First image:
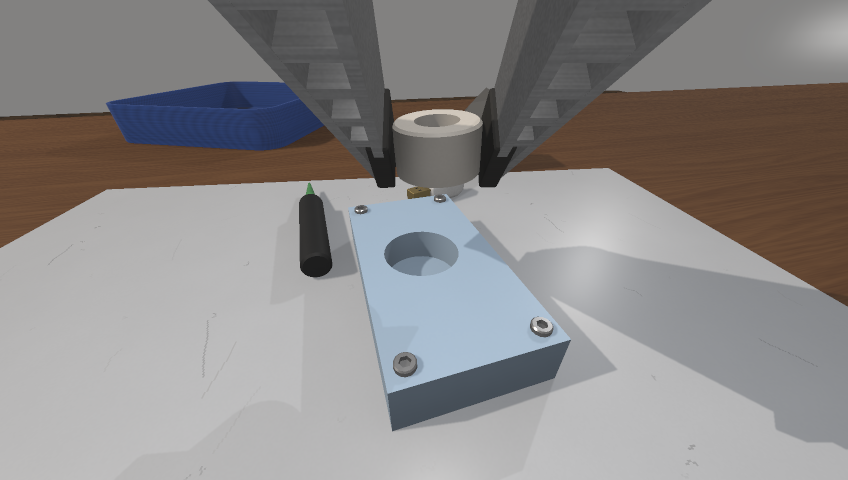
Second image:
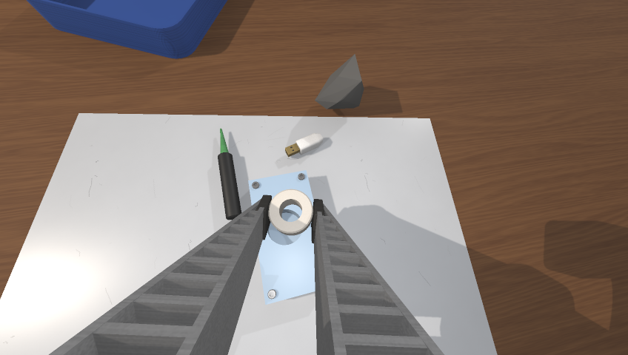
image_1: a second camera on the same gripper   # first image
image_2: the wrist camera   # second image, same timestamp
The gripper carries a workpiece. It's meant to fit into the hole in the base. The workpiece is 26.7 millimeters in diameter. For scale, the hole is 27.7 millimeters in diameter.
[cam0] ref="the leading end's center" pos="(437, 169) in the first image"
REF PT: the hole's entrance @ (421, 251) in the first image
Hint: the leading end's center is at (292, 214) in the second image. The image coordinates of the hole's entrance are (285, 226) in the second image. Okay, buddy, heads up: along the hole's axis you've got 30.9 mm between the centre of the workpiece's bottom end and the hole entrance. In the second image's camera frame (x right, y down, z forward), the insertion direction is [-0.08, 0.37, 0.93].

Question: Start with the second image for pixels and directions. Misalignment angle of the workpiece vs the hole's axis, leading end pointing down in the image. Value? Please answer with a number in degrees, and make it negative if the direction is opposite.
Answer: -2
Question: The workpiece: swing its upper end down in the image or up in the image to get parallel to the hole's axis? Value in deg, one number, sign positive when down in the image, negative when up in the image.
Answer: -2
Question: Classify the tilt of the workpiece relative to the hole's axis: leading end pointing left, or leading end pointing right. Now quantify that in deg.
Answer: 3° right
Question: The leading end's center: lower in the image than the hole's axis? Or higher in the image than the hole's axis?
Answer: Higher
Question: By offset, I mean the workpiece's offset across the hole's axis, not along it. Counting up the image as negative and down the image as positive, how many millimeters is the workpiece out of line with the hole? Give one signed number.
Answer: -2.7 mm
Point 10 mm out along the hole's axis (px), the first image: (421, 228)
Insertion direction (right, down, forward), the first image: [0.00, 0.83, 0.56]
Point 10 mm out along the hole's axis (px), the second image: (284, 224)
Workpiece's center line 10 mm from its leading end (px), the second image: (291, 211)
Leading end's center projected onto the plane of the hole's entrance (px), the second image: (292, 223)
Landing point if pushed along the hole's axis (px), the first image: (435, 246)
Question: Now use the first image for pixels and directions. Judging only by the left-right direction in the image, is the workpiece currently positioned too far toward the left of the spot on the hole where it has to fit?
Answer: No
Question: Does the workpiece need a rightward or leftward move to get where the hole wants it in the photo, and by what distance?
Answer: Leftward, 5.4 mm
